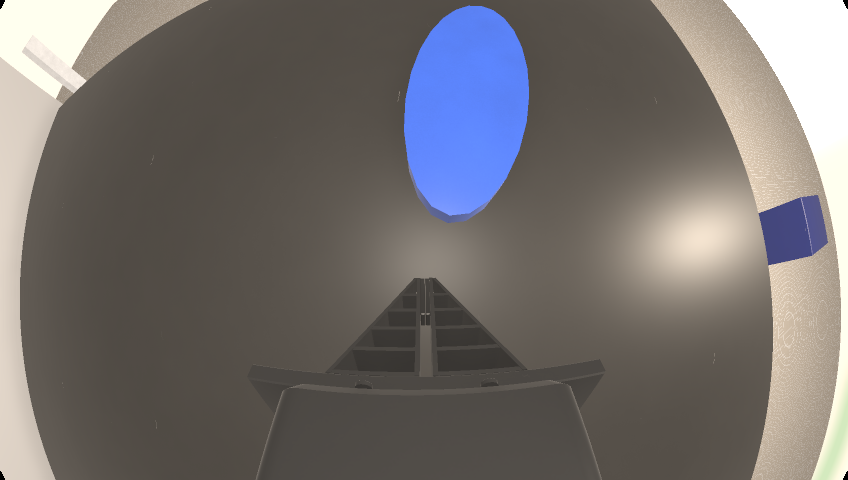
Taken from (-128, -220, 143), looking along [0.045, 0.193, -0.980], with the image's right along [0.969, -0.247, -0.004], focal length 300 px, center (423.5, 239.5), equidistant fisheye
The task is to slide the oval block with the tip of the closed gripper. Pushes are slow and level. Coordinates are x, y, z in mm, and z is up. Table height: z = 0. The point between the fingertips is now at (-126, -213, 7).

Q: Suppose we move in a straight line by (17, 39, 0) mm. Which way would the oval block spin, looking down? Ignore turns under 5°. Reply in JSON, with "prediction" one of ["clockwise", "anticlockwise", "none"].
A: {"prediction": "none"}
